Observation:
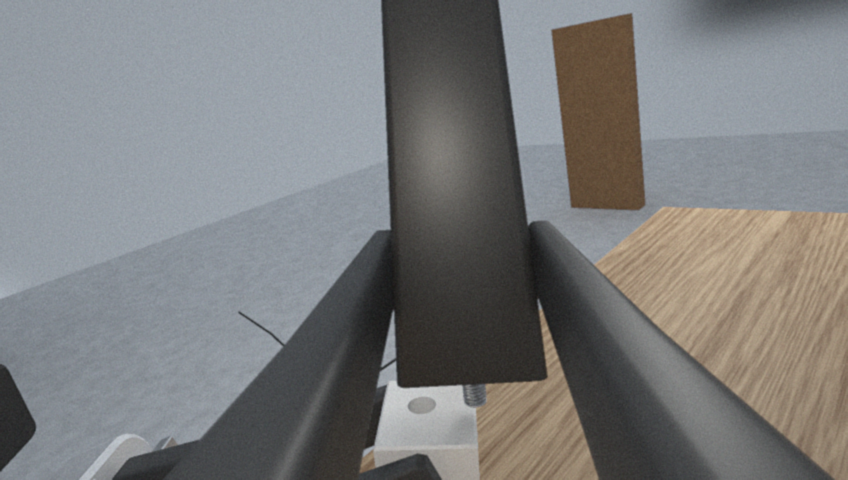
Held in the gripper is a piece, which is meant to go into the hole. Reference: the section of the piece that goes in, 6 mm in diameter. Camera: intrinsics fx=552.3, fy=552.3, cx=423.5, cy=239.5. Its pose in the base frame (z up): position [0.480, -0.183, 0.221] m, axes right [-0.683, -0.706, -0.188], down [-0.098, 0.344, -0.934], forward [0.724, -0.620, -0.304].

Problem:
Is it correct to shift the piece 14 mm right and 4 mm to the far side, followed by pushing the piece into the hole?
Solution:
Not yet. That move goes the wrong way. Swing the piece's back end 6.0° to the near side, pivoting on its tip. Move the piece 14 mm left and 4 mm to the far side. Then push it straight in.
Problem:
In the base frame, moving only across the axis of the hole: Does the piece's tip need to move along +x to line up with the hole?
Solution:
Yes
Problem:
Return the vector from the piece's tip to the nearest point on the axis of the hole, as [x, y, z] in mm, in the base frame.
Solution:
[12.4, 7.1, 1.6]
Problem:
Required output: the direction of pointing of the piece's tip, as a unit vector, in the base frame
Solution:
[0.00, 0.13, -0.99]
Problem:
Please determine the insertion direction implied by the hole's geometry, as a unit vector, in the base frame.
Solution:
[0.09, 0.07, -0.99]
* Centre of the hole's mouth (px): (421, 405)
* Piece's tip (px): (475, 402)
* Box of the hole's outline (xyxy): [407, 396, 436, 414]
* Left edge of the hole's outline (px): (407, 406)
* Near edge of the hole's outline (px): (421, 414)
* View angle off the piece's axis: 60.5°
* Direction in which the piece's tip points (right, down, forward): [0.10, 0.97, 0.22]
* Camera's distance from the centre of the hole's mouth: 15.1 cm
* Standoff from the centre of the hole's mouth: 3 mm
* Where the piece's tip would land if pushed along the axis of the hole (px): (475, 411)
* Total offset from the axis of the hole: 14 mm
